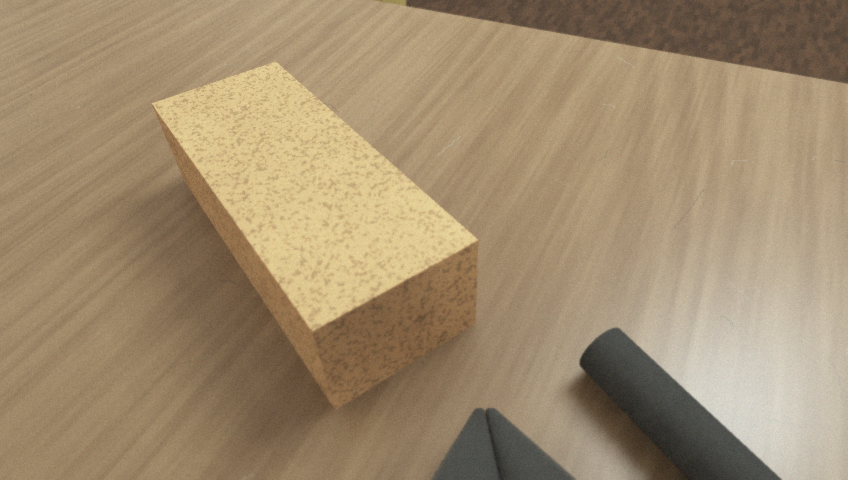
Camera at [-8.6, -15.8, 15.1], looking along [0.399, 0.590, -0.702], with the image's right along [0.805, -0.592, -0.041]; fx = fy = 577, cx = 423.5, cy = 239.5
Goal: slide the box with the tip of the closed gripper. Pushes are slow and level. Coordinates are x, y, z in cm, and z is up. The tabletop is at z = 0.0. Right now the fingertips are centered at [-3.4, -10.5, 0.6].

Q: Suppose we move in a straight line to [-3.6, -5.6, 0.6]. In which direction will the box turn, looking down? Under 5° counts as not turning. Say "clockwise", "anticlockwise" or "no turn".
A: no turn

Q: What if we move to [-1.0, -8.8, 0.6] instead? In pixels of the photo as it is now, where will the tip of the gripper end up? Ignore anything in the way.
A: [508, 345]

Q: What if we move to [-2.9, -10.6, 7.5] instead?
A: [519, 245]
